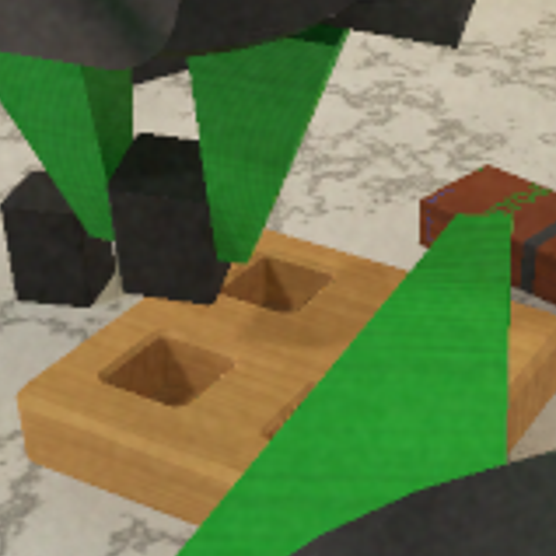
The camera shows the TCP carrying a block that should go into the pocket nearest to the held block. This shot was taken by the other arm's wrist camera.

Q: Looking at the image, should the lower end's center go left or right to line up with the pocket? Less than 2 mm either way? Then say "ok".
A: Left
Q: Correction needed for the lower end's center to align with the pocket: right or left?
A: Left
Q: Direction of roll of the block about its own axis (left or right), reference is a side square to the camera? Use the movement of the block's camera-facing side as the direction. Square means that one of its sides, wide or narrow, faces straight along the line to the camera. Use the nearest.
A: Left
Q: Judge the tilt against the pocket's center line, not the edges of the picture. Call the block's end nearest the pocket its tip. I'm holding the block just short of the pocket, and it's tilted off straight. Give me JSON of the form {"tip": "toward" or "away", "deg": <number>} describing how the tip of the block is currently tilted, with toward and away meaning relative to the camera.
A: {"tip": "away", "deg": 10.5}
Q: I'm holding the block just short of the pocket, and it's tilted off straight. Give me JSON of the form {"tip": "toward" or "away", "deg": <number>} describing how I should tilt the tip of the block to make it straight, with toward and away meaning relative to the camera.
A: {"tip": "toward", "deg": 10.5}
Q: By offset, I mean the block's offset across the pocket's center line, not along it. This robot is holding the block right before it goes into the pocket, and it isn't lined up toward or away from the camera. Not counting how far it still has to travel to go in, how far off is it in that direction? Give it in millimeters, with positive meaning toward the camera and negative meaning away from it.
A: -5.4 mm
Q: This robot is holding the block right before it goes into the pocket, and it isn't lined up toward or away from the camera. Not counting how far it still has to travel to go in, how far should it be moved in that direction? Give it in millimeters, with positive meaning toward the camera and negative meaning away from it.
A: +5.4 mm
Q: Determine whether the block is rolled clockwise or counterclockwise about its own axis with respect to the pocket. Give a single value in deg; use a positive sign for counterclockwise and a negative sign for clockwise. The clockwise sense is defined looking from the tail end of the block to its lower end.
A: 19.4
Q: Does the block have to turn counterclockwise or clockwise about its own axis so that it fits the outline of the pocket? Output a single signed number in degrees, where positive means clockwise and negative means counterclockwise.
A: 19.4
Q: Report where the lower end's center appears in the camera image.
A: (180, 268)
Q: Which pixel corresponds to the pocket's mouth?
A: (170, 366)
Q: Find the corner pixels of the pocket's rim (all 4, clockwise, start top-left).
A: (99, 376), (161, 329), (239, 355), (180, 405)
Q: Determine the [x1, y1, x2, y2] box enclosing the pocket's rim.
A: [99, 329, 239, 405]
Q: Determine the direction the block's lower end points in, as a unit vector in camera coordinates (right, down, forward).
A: [-0.10, 0.74, 0.67]
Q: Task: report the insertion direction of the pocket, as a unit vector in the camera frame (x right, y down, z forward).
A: [-0.06, 0.85, 0.53]
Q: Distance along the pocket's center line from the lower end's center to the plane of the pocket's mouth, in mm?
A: 19.9 mm
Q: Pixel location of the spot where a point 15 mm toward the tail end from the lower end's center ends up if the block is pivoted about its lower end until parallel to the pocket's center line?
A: (174, 203)
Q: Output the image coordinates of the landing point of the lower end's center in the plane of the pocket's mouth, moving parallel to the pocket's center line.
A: (188, 349)
